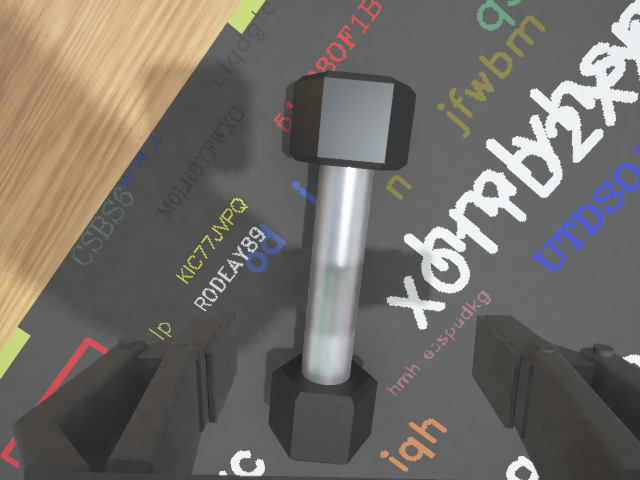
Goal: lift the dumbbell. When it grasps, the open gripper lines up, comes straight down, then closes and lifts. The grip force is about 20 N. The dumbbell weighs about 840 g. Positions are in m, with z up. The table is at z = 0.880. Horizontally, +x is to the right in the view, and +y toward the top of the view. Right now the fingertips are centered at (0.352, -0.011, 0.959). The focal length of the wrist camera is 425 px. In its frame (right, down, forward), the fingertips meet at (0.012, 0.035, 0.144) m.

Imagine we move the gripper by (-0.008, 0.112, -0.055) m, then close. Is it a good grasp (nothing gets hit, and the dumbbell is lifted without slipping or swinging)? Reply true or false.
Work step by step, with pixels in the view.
Open fingertips: (233, 29) and (429, 30)
Their height above the table: 0.025 m
Way in: clear.
Between the pads: nothing. They close 0.007 m to the side of it.
Answer: false
